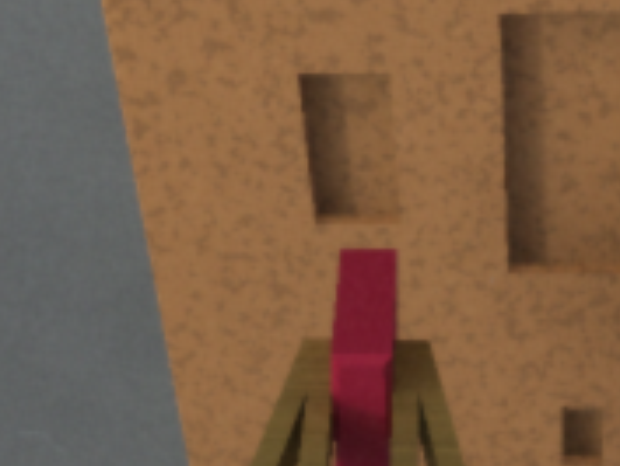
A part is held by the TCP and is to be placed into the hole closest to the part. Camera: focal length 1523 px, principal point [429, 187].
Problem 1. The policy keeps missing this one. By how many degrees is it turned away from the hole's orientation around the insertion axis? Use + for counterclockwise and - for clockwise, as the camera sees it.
-3.6°
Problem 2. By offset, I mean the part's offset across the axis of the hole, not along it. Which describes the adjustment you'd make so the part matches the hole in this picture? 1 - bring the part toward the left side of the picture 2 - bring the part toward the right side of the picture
1
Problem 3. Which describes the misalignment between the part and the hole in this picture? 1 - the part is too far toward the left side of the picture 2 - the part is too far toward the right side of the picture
2
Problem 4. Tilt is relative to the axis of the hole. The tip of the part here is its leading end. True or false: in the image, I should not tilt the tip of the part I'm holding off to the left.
True
